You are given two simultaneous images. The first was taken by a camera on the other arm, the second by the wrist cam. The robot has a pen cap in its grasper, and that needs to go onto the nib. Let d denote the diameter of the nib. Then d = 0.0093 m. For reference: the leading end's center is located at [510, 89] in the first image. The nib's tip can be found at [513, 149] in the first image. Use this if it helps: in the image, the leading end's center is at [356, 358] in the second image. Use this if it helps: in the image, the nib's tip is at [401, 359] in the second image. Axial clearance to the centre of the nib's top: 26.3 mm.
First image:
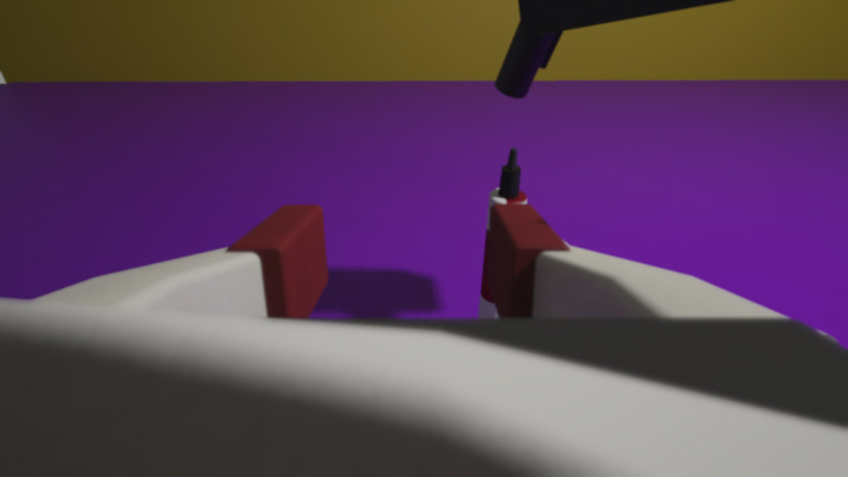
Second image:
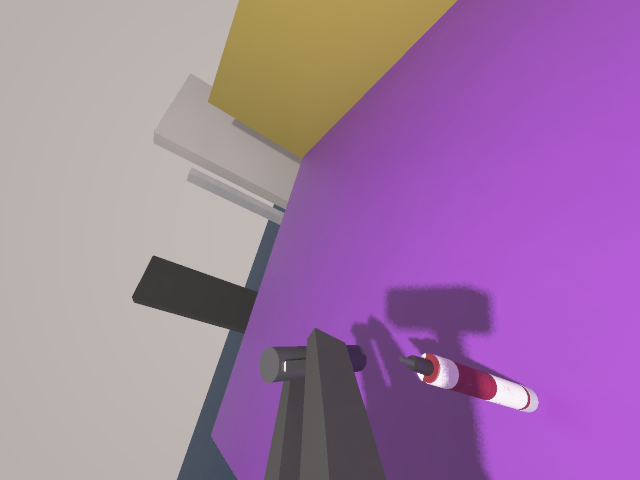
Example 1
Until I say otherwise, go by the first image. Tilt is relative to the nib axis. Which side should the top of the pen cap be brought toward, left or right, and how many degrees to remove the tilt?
Left, 17°
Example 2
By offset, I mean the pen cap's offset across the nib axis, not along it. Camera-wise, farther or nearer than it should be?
Nearer
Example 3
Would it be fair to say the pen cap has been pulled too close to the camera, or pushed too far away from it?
pulled
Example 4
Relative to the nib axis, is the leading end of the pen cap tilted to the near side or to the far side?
far side
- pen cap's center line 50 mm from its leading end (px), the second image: [282, 363]
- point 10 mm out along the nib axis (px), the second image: [388, 355]
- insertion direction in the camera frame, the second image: [0.82, 0.40, 0.40]
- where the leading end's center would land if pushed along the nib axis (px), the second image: [392, 368]
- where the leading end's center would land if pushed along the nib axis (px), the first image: [503, 154]
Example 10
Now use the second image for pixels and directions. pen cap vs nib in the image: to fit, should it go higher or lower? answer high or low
high
